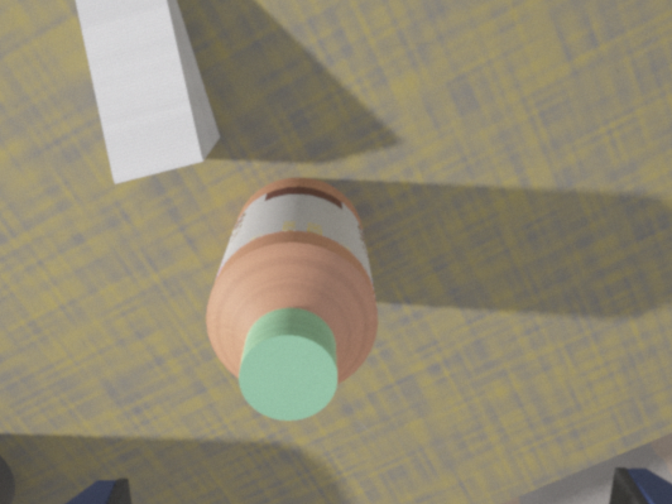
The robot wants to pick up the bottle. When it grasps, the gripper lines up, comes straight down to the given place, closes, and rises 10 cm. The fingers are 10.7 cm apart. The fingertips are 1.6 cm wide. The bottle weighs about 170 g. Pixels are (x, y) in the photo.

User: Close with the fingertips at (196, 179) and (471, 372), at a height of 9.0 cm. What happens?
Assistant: It slips out as the fingers close.
